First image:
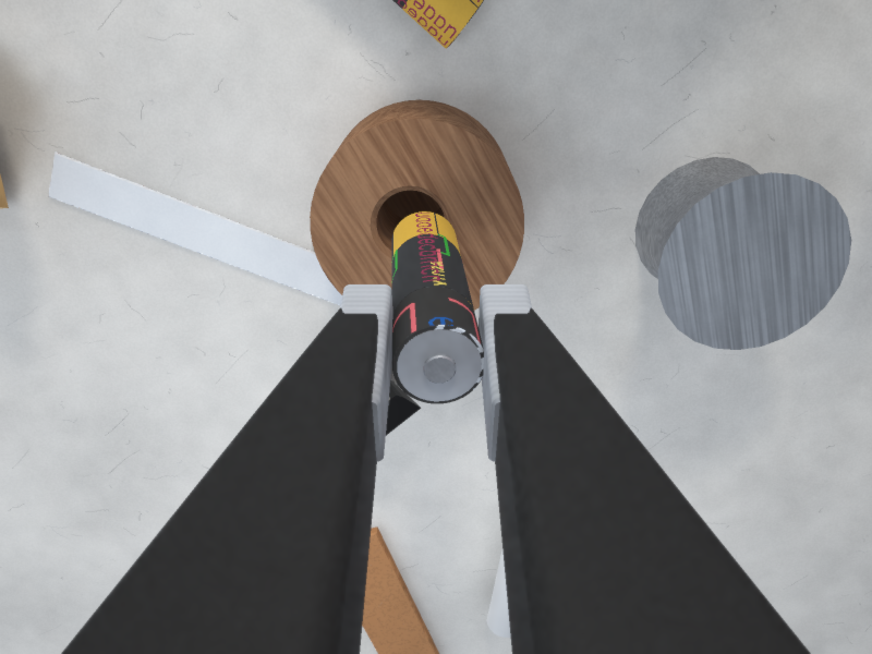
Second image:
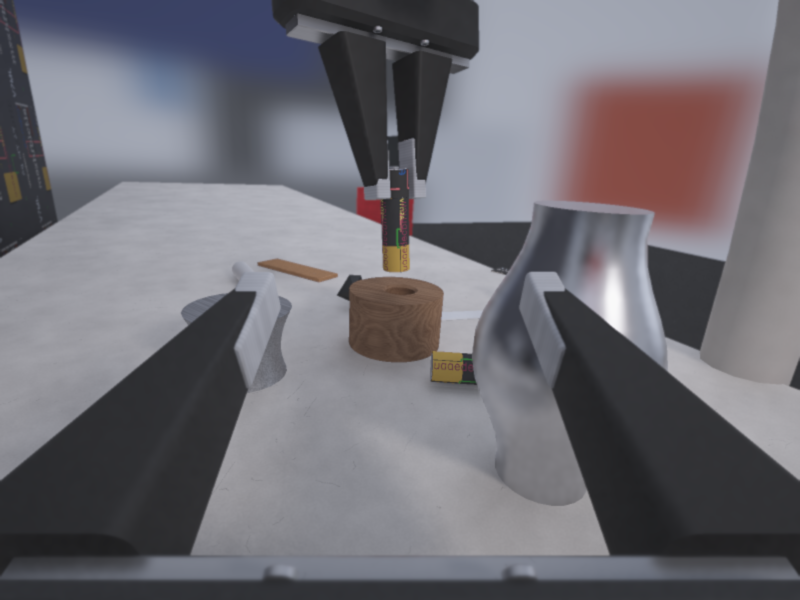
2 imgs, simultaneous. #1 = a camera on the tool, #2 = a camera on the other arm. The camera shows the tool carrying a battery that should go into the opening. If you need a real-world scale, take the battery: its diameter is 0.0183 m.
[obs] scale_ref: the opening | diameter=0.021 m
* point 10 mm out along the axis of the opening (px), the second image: [401, 275]
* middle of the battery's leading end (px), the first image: [424, 242]
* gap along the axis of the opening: 14.7 mm
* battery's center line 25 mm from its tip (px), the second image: [395, 232]
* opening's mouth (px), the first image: [410, 226]
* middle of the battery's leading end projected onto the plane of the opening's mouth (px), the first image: [425, 226]
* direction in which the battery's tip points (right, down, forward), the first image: [-0.06, -0.49, 0.87]
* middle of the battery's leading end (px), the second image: [396, 269]
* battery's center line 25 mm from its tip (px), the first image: [428, 279]
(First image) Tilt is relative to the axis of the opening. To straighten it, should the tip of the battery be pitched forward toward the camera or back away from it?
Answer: The tip should be pitched back away from the camera.
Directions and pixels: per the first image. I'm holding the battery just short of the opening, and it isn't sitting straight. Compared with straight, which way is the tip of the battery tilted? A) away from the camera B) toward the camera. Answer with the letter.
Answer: B
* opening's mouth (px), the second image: [400, 289]
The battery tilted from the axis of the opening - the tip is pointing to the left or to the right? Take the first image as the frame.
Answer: left
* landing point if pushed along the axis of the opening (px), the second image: [395, 290]
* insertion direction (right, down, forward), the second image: [-0.05, 0.95, 0.32]
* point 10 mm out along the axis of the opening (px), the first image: [409, 236]
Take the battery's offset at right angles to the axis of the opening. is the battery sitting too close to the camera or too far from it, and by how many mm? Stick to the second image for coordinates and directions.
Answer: too close to the camera, 2.6 mm
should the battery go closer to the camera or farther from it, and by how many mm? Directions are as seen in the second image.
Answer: farther from the camera, 2.6 mm
